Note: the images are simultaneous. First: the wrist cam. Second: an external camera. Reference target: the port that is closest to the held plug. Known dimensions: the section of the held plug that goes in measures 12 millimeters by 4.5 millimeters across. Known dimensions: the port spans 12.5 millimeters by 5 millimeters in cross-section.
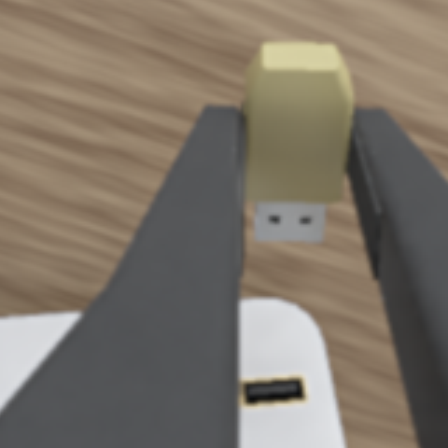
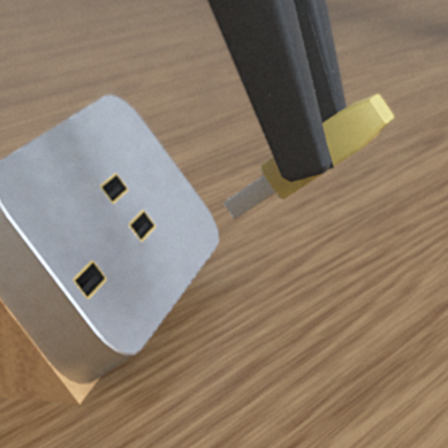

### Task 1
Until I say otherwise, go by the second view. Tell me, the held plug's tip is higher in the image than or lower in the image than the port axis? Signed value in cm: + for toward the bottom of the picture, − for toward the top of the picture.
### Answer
0.47

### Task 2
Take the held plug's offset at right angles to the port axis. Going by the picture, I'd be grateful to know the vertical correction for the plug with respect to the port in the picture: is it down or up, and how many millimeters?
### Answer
Up, 4.7 mm

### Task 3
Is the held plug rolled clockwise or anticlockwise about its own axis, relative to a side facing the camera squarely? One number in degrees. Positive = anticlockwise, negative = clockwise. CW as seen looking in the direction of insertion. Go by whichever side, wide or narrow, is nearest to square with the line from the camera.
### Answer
1

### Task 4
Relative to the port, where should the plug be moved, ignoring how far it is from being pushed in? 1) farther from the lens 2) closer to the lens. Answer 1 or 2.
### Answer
1

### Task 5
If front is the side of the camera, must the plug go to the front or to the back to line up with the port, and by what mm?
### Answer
To the back, 1.1 mm.

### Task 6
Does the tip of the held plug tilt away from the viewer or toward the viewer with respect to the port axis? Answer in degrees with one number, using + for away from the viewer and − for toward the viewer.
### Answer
0

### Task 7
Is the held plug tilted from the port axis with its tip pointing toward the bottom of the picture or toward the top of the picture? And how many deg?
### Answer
0°

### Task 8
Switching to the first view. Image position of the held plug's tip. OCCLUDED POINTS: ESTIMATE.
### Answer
(288, 231)

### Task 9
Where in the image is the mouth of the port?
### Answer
(273, 391)

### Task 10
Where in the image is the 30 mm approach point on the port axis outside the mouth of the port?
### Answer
(279, 296)

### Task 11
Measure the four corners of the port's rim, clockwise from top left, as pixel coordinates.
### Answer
(241, 381), (302, 376), (307, 401), (243, 406)

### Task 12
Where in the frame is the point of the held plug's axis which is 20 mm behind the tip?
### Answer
(293, 149)

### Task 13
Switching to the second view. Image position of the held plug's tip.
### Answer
(236, 205)

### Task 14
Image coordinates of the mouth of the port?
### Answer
(90, 279)

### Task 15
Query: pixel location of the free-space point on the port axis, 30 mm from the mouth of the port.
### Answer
(186, 213)

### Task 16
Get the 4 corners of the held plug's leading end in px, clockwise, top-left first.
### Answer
(222, 203), (238, 192), (249, 208), (234, 220)

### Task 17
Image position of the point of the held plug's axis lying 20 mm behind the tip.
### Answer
(308, 158)

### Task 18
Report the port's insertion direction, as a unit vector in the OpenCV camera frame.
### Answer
[-0.78, 0.53, 0.33]

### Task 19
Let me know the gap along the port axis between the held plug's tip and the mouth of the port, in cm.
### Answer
4.16

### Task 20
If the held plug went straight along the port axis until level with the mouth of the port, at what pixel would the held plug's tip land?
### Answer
(99, 297)

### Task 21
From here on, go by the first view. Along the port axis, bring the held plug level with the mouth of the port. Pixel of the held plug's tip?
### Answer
(278, 368)
